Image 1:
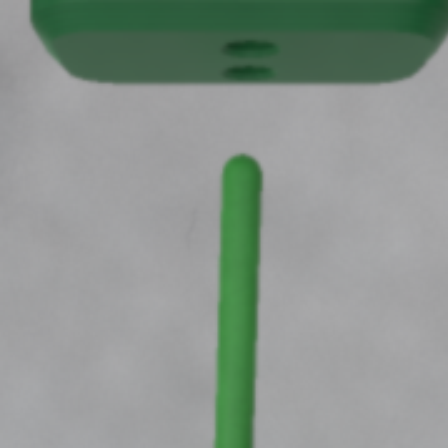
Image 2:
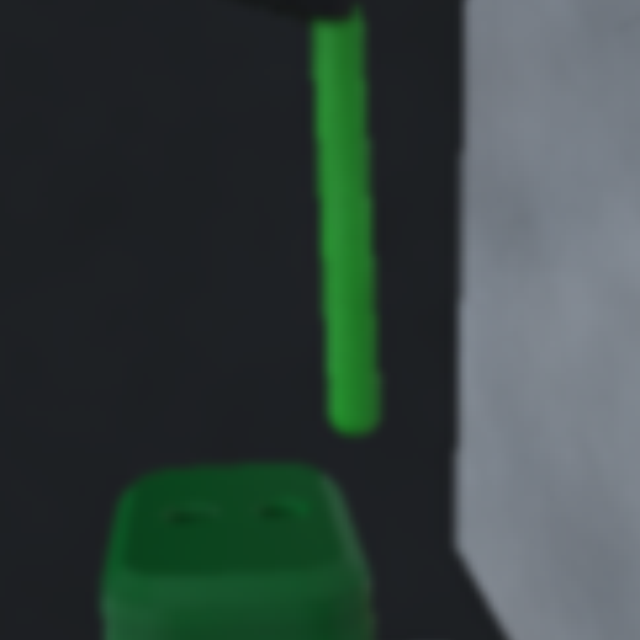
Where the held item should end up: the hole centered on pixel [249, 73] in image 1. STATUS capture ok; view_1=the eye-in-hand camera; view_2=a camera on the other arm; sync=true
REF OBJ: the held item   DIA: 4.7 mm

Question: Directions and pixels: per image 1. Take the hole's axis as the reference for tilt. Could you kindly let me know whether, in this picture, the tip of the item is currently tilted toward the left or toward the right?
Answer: The tip is tilted toward the right.
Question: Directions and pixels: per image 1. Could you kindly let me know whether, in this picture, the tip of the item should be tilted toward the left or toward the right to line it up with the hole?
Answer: The tip should be tilted toward the left.
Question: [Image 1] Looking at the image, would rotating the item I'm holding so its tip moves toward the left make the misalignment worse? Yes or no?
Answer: No
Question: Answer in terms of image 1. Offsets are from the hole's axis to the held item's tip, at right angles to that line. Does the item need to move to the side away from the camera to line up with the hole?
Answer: No
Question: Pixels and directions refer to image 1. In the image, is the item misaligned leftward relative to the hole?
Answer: Yes
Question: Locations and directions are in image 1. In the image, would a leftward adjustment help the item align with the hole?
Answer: No
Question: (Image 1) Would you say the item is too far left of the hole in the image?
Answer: Yes
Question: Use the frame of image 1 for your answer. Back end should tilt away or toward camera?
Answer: toward
